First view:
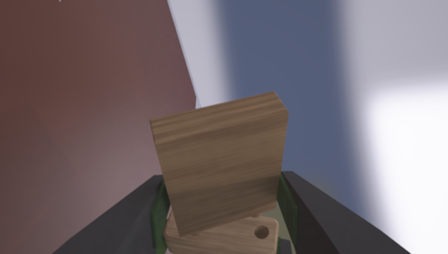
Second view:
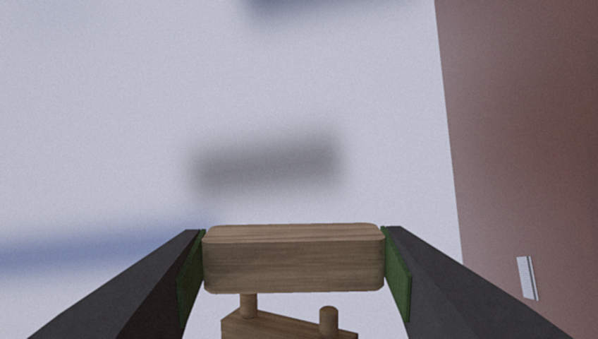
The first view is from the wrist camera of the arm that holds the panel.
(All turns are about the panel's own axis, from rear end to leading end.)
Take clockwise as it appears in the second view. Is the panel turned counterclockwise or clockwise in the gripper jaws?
Clockwise

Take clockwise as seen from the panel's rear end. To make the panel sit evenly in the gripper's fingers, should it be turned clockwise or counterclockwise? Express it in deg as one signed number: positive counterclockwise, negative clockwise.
-15.8

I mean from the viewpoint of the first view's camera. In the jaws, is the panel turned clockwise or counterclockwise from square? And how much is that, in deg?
15.8° counterclockwise

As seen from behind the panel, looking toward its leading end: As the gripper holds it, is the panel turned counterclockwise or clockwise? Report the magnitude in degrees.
15.8° counterclockwise
